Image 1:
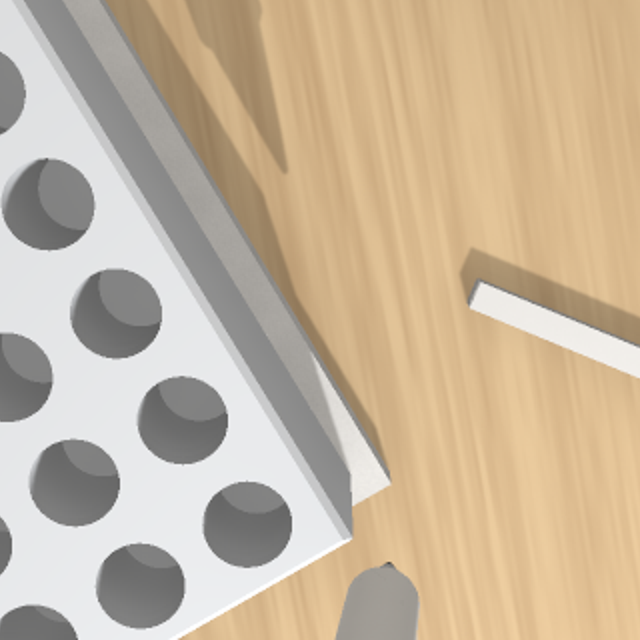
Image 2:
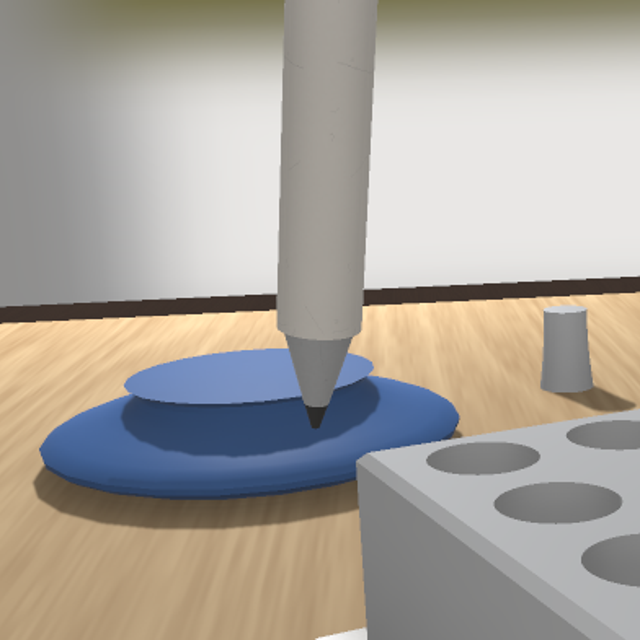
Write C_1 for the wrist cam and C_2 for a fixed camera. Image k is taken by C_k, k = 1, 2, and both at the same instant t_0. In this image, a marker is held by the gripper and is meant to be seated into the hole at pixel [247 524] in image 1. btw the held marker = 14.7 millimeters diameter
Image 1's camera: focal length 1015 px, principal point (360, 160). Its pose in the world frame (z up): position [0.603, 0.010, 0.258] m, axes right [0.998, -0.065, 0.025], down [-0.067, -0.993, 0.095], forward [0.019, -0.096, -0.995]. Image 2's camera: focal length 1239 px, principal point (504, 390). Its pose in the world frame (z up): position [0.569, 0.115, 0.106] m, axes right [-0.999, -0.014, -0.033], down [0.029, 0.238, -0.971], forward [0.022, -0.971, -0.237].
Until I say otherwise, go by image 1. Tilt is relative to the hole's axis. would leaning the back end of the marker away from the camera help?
yes
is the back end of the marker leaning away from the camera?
no
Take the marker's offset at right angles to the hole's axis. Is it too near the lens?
No
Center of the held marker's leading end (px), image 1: (389, 565)
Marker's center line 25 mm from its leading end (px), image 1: (380, 618)
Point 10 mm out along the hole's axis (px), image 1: (243, 546)
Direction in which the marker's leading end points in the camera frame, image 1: [0.10, -0.01, 0.99]
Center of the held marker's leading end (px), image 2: (315, 427)
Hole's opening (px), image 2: (483, 457)
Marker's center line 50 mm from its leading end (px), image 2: (325, 146)
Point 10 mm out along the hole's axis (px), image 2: (481, 401)
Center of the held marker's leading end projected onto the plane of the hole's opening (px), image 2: (316, 446)
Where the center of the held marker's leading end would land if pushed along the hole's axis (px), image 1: (388, 557)
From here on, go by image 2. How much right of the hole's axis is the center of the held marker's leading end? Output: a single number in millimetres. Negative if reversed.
-28.9
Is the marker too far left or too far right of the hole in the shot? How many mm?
Left, 28.9 mm
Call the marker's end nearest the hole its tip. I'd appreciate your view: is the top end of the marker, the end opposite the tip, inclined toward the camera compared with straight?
Yes
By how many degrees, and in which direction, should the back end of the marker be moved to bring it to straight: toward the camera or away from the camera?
6°, away from the camera
